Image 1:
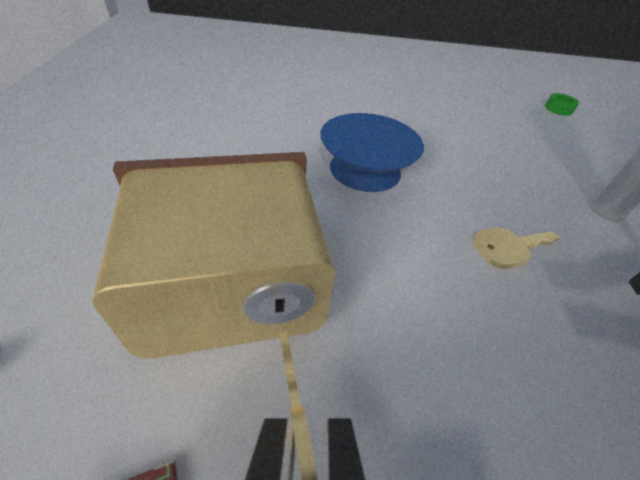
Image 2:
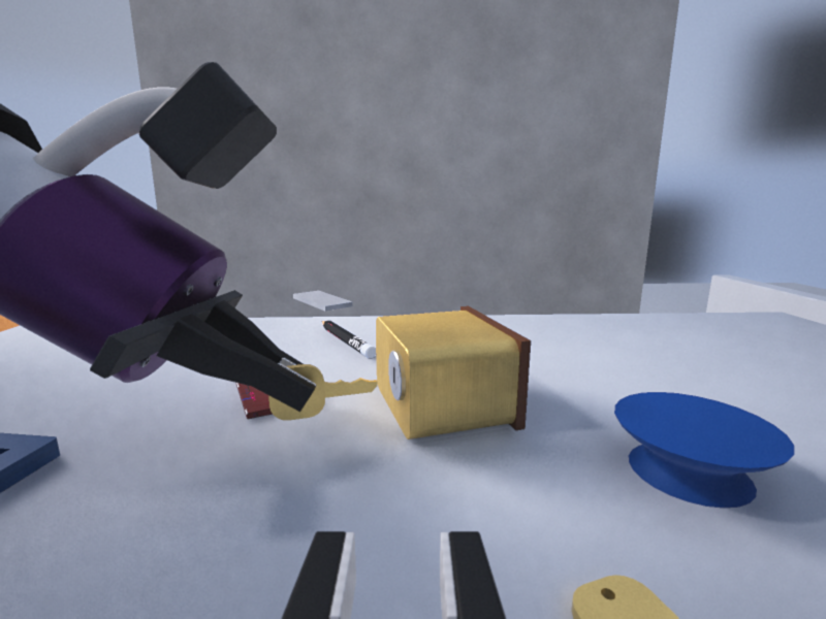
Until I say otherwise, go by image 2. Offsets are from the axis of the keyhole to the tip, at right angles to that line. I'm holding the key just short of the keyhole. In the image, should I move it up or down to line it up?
up
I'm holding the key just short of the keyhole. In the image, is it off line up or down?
down
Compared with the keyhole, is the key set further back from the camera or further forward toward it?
Further back
